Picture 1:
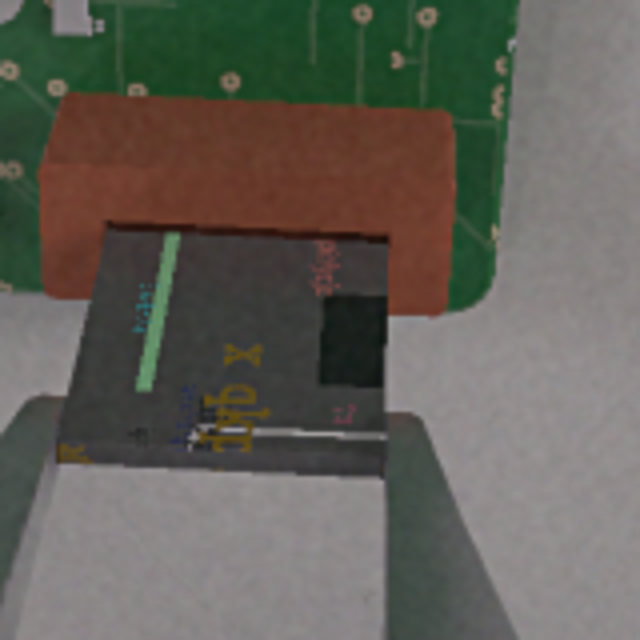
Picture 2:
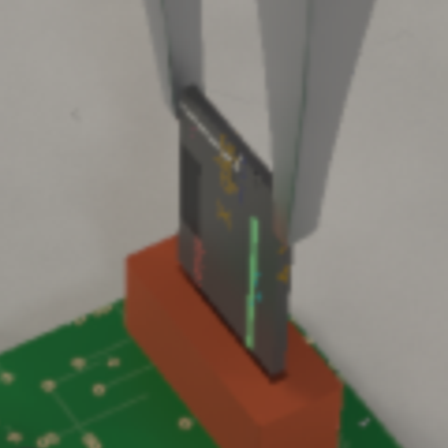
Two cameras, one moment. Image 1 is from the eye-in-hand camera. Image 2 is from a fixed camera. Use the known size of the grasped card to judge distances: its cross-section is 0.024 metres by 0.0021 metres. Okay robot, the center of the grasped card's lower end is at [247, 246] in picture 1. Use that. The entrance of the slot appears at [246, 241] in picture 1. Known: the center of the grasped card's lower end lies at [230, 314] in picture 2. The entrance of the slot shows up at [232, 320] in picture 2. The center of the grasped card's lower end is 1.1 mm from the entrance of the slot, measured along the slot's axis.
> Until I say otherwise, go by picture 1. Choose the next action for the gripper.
It's lined up and straight, so slide it straight in.
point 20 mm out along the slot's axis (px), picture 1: [229, 366]
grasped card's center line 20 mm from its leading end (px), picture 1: [231, 372]
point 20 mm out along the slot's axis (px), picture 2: [236, 216]
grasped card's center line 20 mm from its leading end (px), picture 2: [234, 209]
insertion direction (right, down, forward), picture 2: [0.05, 0.57, 0.82]
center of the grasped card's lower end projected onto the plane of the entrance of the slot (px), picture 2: [230, 320]
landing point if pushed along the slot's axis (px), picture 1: [248, 240]
